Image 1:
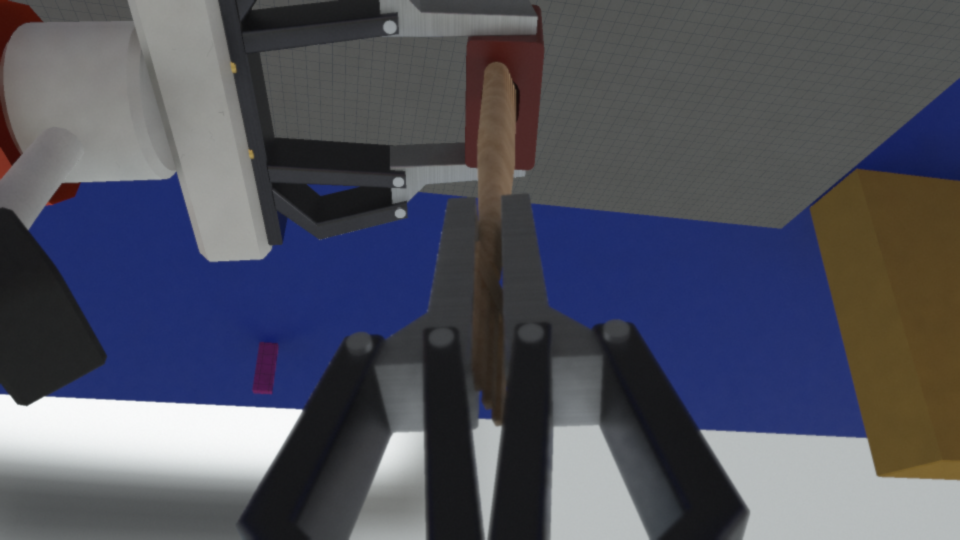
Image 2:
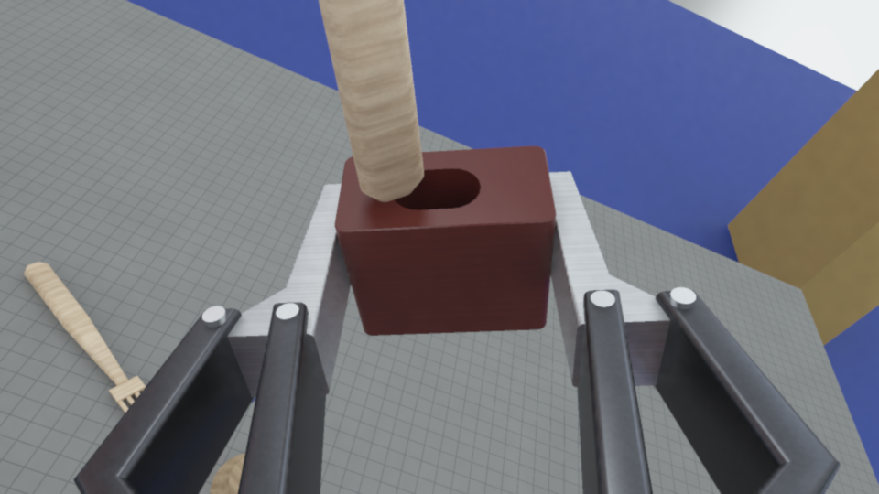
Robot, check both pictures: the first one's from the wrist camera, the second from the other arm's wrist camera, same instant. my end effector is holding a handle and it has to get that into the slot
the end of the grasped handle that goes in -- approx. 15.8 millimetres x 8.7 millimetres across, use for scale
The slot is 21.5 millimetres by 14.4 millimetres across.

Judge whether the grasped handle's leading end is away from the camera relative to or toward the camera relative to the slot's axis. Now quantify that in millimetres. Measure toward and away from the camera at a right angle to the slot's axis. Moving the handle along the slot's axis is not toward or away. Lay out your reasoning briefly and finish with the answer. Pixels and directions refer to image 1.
Image 1: leading end at (500, 78), slot at (500, 104)
Image 2: leading end at (394, 191), slot at (436, 188)
Let g be the gap along the axis, d the offset away from image 1's camera, and s the offset to the right in image 1
s ≈ -0.5 mm
In image 1 it looks -9.2 mm out along the axis: 0.42 g + 0.91 d = -9.2
In image 2 it looks 0.3 mm out along the axis: 0.75 g - 0.05 d + 0.66 s = 0.3
Solving: g = 0.2 mm, d = -10.2 mm
So: 10.2 mm toward

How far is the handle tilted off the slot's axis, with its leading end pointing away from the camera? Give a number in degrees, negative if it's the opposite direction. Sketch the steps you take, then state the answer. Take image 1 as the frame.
If it were straight, the handle would be seen about 23° from end-on
It's seen about 23° from end-on
Its back end leans 23 - 23 = 0°
So: 0

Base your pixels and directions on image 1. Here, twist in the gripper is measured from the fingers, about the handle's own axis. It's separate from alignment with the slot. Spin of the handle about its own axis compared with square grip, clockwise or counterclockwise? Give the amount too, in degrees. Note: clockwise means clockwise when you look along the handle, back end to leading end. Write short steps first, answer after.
Across its leading end, its midline runs from (493, 80) to (507, 76)
Square in the fingers, that would run from (493, 78) to (507, 78)
So it's rolled about 17° counterclockwise
So: 17° counterclockwise

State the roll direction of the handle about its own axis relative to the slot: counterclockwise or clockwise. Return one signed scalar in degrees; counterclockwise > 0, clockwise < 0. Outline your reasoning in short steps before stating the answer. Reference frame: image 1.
Across its leading end, its midline runs from (493, 80) to (507, 76)
Matched to the slot, that would run from (493, 78) to (507, 78)
So it's rolled about 23° counterclockwise
So: 23

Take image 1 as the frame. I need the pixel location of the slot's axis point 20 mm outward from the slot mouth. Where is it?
(499, 129)

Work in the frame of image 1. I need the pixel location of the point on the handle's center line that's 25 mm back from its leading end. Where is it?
(498, 108)

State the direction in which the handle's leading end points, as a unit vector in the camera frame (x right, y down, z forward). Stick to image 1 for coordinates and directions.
[0.05, -0.62, 0.78]

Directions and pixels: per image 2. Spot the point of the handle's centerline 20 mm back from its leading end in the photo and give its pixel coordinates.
(382, 124)

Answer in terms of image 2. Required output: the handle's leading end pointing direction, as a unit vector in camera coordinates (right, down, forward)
[0.08, 0.68, 0.73]

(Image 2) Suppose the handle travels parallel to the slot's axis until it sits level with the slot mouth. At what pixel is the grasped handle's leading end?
(394, 192)

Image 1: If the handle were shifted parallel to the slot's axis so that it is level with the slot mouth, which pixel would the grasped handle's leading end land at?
(500, 78)

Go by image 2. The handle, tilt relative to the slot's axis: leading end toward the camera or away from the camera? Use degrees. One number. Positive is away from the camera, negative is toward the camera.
0
